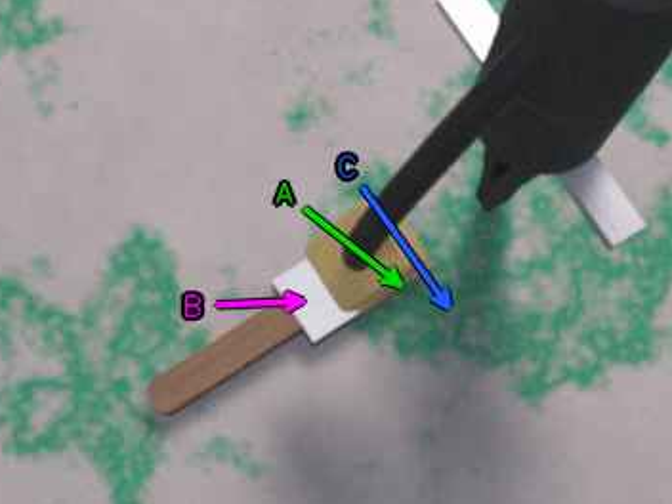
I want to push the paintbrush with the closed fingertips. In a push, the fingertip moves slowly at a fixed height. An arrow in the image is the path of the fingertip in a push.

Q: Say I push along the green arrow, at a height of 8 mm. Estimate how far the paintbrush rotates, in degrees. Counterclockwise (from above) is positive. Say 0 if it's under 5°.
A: -27

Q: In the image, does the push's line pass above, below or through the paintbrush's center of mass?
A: Above it

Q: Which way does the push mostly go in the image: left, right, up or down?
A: right

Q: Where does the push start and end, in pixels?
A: From (305, 209) to (399, 284)
